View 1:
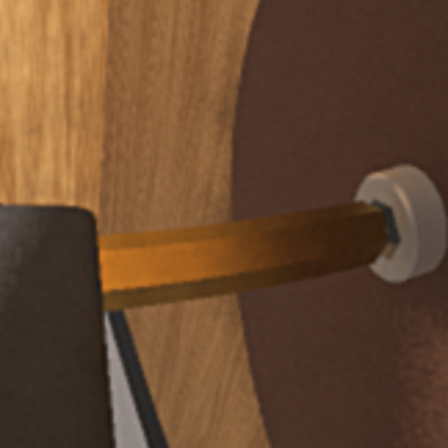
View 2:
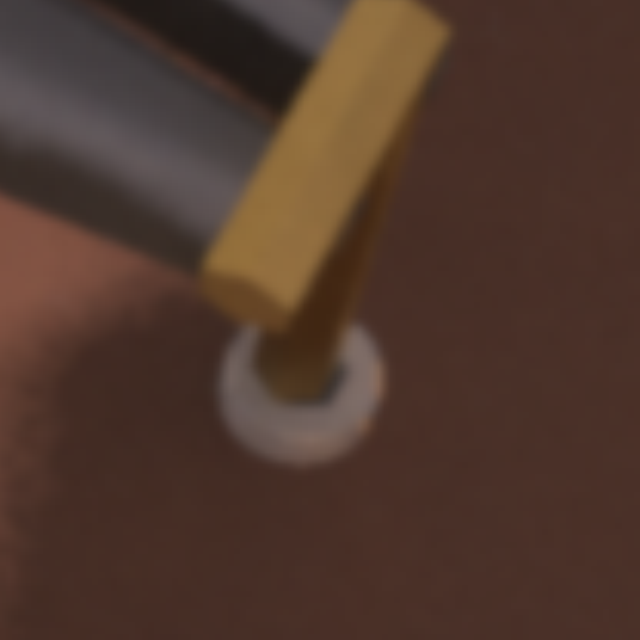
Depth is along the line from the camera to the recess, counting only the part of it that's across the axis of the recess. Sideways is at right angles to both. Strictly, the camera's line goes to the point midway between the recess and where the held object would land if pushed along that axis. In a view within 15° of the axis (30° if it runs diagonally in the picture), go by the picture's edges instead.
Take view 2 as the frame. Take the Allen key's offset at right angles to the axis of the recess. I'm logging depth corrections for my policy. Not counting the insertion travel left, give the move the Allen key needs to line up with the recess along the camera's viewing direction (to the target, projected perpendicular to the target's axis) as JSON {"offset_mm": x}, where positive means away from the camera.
{"offset_mm": 1.4}
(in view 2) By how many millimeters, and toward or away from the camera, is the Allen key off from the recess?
1.4 mm toward the camera.
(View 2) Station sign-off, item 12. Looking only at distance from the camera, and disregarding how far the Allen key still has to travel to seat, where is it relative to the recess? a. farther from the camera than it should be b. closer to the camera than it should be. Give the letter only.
b
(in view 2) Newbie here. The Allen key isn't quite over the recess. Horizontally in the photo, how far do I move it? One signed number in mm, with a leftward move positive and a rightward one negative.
-0.9 mm
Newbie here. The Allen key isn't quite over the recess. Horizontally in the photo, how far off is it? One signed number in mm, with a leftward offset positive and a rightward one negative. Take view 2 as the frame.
+0.9 mm
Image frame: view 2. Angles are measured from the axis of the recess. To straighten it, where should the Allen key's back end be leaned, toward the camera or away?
It should be leaned away from the camera.
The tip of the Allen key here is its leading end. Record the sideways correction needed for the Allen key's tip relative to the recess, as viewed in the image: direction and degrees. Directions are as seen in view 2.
Left, 2°
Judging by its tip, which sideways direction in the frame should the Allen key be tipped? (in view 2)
Left
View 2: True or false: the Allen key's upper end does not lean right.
true
